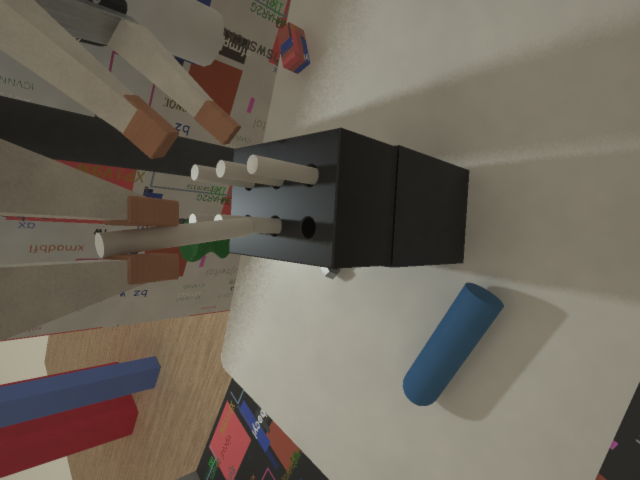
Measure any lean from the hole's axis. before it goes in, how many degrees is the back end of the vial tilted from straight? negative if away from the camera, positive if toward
+1.8°
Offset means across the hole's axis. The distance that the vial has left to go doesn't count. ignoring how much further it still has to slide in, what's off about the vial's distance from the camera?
it's too far
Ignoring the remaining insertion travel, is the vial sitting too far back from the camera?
Yes.
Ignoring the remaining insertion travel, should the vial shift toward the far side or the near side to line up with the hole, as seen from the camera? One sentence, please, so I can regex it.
It should shift toward the near side.
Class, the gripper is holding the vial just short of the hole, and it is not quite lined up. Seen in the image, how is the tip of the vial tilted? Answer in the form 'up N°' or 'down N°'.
up 8.3°
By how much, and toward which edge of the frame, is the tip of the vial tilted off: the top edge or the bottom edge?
8.3° toward the top edge
